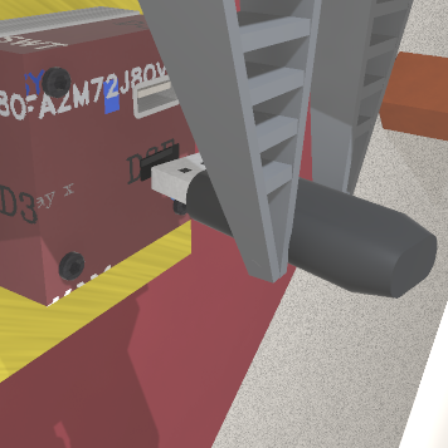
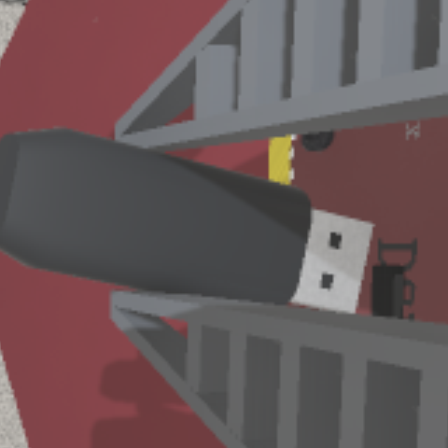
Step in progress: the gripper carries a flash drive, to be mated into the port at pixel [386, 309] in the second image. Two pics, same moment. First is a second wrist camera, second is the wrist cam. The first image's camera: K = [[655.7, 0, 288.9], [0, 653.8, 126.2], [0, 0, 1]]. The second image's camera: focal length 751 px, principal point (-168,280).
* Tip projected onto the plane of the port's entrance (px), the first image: (140,160)
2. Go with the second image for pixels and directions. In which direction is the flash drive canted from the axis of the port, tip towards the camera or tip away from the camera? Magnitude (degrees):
Away, 1°
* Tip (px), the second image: (350,268)
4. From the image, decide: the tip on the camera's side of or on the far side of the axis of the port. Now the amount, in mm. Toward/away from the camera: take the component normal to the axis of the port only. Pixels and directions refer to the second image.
Camera's side, 2.7 mm
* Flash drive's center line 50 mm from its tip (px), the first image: (402,260)
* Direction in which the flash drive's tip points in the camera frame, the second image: [0.95, 0.18, 0.24]
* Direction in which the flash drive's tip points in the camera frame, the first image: [-0.76, -0.22, 0.61]
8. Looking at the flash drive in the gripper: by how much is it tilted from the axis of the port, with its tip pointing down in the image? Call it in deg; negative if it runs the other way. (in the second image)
+11
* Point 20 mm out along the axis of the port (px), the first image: (242,182)
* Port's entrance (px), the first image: (160,161)
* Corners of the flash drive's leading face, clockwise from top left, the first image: (150,166), (199,151), (199,173), (151,189)
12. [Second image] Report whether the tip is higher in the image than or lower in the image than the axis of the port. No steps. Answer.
Higher
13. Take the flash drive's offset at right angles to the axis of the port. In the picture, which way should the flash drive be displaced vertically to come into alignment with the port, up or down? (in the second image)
Down
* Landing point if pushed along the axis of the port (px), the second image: (403,266)
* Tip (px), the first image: (176,170)
